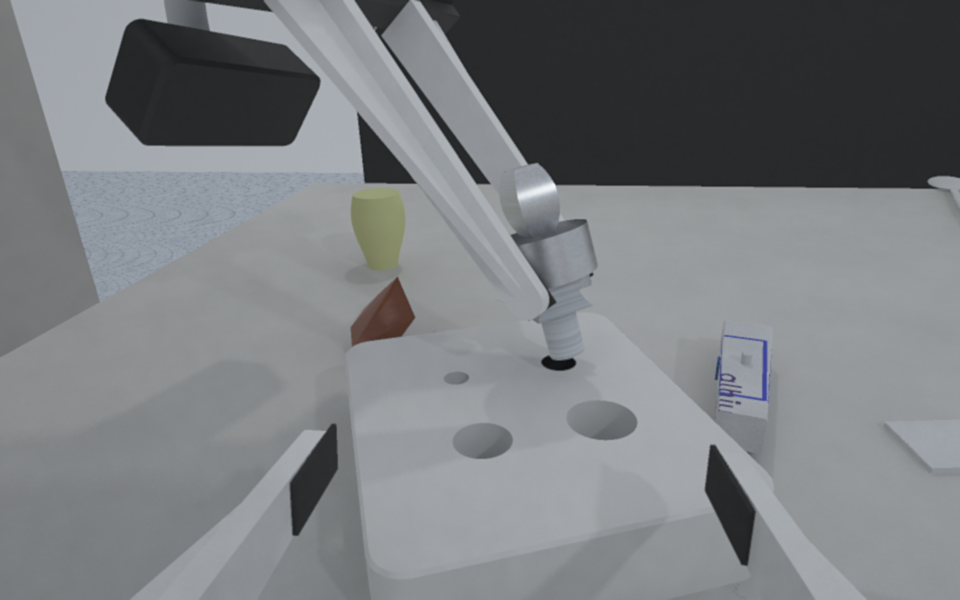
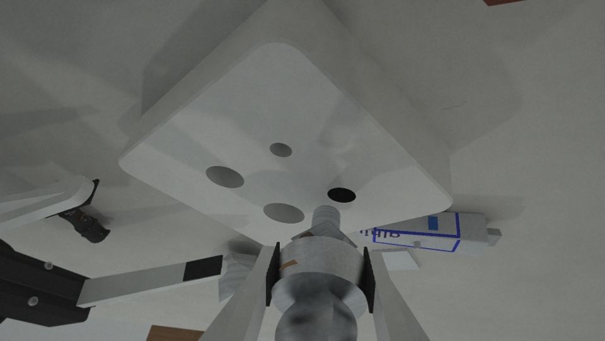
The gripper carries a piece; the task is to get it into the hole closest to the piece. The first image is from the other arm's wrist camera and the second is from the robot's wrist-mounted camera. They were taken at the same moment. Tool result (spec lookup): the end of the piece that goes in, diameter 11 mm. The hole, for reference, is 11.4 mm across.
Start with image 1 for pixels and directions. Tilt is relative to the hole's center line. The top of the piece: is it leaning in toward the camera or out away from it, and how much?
Out away from the camera, 8.6 degrees
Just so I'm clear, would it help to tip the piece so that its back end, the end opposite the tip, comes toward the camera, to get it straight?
Yes
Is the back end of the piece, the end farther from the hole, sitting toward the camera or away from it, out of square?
Away from it
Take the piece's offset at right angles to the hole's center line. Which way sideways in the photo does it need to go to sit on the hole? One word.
left
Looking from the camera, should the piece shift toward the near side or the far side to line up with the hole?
Far side
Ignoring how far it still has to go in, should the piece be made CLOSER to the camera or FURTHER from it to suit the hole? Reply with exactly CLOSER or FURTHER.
FURTHER
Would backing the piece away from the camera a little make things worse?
No
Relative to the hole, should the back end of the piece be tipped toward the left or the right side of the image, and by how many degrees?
Toward the right side, 15.0 degrees
